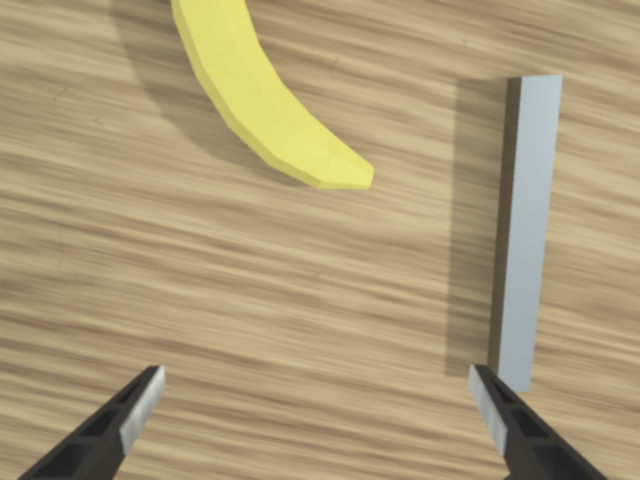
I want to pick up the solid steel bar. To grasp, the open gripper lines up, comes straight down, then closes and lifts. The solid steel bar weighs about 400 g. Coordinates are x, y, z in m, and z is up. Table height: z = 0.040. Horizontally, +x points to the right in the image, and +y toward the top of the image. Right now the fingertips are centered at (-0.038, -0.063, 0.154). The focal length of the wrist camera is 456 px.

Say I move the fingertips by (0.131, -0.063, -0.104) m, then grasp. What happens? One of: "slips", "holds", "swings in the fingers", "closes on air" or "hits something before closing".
swings in the fingers
